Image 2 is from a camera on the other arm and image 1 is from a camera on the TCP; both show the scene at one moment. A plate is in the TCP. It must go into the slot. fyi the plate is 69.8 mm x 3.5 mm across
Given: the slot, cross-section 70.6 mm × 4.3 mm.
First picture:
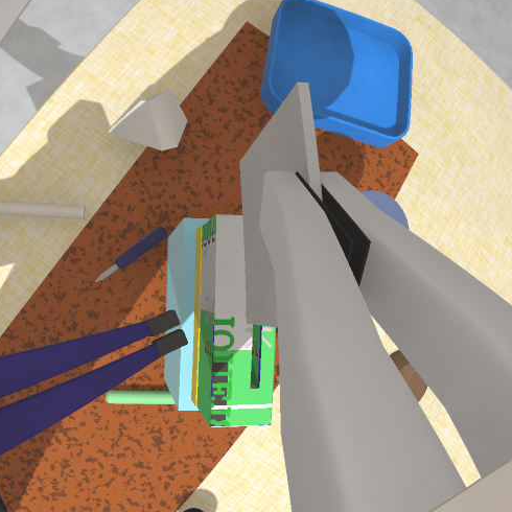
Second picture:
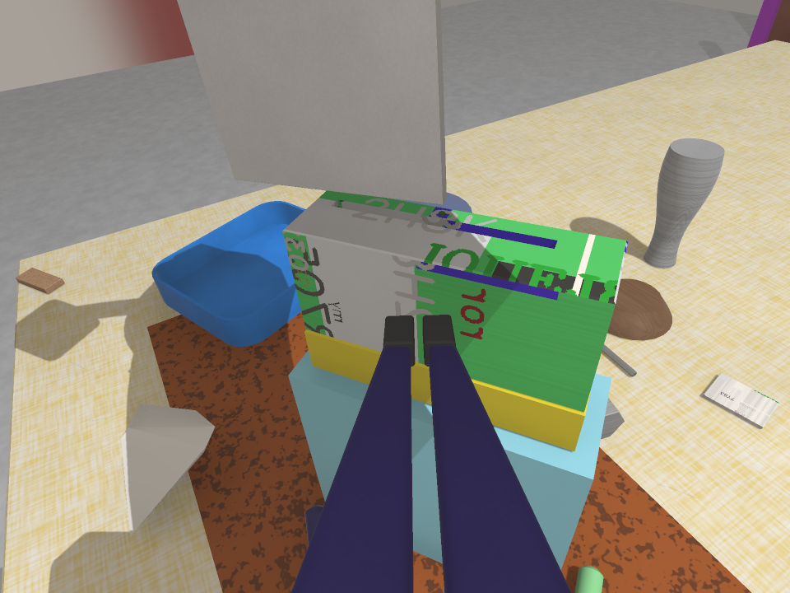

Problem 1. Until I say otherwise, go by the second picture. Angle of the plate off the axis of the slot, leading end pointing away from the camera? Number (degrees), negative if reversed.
0

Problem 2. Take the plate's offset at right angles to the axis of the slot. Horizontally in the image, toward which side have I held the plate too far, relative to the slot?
The left.

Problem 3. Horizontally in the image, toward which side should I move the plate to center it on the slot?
The right.

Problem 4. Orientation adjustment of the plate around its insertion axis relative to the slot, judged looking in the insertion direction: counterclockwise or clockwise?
clockwise

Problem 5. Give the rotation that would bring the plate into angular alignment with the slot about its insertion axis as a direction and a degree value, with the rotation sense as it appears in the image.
clockwise 2 deg

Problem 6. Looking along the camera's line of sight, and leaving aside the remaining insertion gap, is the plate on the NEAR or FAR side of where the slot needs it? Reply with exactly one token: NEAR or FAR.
FAR

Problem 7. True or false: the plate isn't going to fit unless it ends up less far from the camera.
True

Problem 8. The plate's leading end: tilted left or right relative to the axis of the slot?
Right

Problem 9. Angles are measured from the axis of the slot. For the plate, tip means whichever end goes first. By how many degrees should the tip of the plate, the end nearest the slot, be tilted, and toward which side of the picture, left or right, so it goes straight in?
2° to the left

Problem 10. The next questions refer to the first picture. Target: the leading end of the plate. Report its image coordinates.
(247, 240)

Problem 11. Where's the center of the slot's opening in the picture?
(257, 310)

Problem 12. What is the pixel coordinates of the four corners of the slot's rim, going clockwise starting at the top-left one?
(254, 231), (263, 231), (259, 388), (250, 388)

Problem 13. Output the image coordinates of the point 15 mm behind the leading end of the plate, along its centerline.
(256, 235)

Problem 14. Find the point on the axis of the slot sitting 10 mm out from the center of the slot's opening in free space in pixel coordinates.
(264, 311)

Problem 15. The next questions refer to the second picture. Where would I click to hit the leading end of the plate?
(333, 188)

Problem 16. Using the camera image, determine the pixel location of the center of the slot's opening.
(436, 221)

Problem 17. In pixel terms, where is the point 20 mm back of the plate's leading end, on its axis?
(320, 122)

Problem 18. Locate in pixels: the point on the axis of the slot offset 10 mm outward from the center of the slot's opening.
(435, 192)

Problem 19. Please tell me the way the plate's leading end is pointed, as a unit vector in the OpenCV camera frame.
[0.09, 0.77, 0.64]

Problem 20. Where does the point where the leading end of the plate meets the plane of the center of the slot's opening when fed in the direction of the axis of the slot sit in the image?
(337, 217)

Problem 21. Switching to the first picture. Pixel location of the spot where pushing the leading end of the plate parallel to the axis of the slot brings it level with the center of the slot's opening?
(242, 243)
